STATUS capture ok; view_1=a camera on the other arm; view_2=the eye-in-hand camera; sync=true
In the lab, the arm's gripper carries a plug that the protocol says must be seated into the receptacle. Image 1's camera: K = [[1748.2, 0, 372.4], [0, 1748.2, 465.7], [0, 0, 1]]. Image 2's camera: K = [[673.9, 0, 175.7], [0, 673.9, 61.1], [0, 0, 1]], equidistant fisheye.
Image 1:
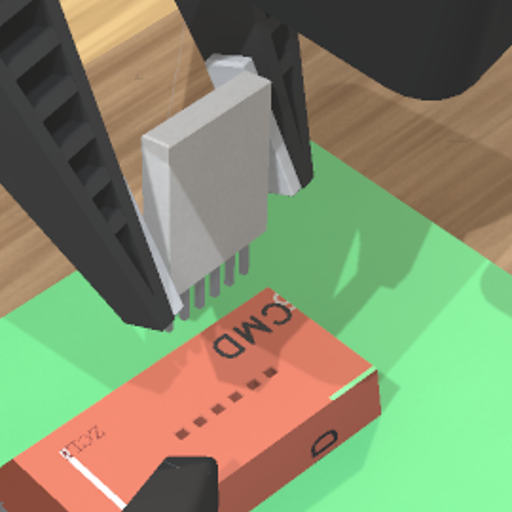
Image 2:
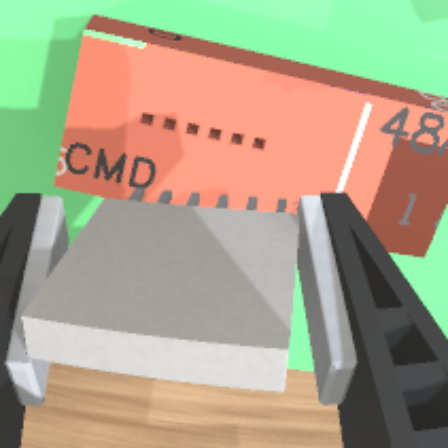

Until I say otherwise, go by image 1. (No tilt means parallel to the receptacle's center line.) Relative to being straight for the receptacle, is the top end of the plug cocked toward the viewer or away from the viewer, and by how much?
Away from the viewer, 7°
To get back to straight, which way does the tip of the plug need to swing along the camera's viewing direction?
Away from the camera
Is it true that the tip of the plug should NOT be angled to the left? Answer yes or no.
yes
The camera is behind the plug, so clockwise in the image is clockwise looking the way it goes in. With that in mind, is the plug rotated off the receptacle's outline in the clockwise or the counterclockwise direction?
It's rotated off in the counterclockwise direction.
